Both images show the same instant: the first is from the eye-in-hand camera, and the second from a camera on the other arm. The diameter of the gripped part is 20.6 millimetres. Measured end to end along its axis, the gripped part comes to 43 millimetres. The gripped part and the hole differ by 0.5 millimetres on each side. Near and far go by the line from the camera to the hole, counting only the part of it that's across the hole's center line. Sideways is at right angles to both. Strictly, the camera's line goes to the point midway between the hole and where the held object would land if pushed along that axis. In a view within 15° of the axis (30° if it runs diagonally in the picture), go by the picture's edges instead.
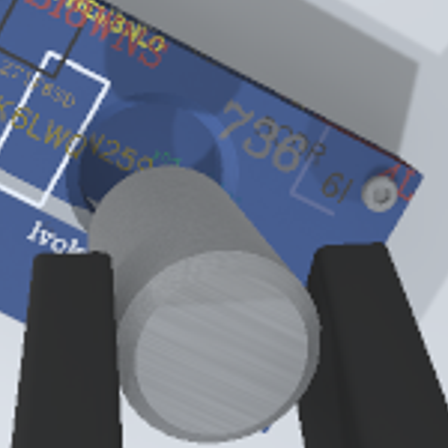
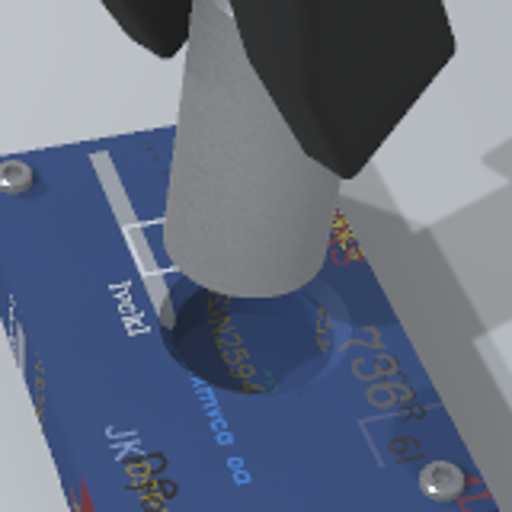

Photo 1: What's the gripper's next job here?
Tilt the gripped part's back end 2 degrees left and 2 degrees to the far side, pivoting on its tip. Shift the gripped part 1.5 mm right and 3.8 mm to the near side. Then slide it straight in.
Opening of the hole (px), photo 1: (152, 177)
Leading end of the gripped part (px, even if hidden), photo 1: (163, 237)
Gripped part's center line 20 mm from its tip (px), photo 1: (186, 283)
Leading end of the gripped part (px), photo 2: (242, 251)
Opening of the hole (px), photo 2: (255, 323)
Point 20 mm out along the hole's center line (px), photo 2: (267, 213)
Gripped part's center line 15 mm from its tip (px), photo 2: (258, 160)
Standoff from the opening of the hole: 16.0 mm
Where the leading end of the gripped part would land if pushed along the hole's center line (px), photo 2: (233, 338)
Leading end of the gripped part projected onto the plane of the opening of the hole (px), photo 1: (151, 203)
